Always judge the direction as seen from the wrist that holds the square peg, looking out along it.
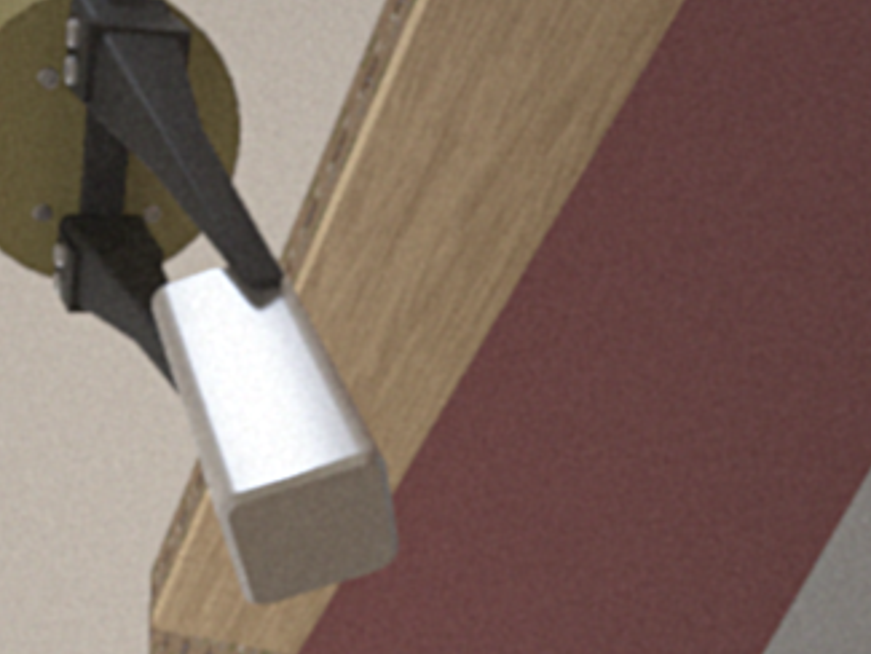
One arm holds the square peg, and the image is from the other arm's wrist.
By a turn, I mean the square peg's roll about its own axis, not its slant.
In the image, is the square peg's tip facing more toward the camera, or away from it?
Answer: Toward

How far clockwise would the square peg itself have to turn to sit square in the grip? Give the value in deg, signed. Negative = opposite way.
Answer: -23

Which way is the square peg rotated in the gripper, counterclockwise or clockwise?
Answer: Clockwise
